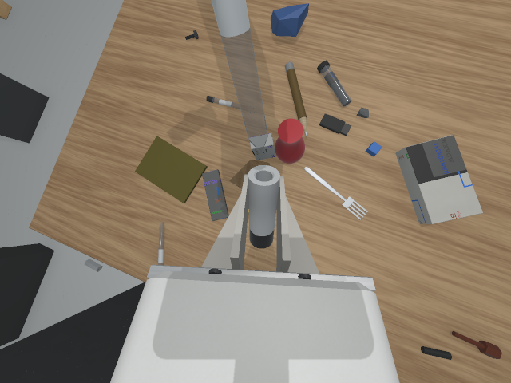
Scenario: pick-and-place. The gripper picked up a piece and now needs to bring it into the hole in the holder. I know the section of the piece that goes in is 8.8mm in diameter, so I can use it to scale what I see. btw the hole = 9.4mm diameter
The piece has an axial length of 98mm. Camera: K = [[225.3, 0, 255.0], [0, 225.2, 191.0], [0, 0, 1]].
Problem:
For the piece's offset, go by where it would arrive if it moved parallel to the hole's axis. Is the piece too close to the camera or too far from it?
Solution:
Too close

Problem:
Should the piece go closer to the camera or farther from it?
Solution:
Farther

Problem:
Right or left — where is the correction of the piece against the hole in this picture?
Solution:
Right

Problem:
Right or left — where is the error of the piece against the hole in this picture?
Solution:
Left

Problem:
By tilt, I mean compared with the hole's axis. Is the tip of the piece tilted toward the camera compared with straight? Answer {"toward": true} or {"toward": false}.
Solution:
{"toward": false}

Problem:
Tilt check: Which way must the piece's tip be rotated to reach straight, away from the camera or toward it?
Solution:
The tip must be rotated 12° toward the camera.

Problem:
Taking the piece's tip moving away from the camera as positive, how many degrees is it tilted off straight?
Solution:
12°

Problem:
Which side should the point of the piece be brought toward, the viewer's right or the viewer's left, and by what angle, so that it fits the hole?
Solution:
The viewer's left, 10°
